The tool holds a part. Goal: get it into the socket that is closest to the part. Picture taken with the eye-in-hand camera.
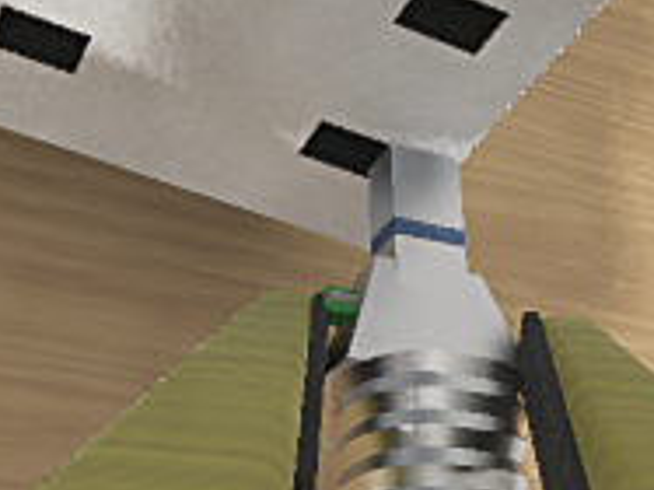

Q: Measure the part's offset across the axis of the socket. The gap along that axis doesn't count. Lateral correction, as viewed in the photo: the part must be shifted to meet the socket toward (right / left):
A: Left
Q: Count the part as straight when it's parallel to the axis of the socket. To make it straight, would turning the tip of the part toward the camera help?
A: No
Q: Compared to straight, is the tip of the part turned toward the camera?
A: Yes
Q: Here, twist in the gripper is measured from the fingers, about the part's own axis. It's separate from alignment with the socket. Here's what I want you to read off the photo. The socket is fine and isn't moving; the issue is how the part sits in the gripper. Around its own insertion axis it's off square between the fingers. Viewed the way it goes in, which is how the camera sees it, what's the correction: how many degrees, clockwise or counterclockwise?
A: 21 degrees counterclockwise
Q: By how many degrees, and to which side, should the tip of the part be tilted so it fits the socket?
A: 6° to the right
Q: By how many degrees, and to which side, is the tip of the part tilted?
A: 6° to the left
